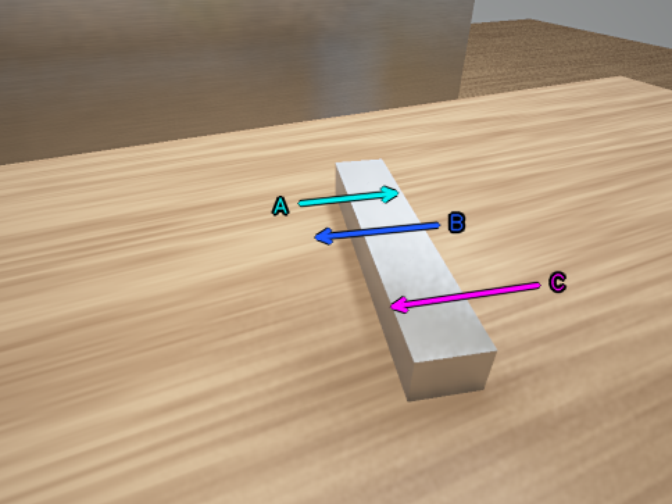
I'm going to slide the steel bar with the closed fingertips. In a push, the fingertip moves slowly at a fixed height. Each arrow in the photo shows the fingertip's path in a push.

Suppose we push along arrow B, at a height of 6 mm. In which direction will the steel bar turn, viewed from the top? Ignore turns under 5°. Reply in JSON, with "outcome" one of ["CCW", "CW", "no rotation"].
{"outcome": "CCW"}
